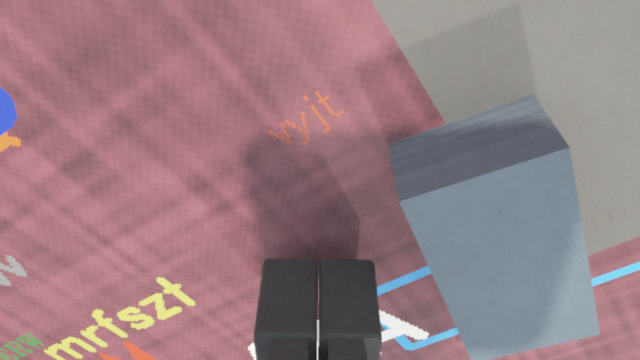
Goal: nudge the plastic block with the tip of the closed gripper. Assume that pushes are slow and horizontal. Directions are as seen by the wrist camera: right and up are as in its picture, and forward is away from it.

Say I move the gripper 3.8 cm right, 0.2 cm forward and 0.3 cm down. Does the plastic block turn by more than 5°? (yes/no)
yes
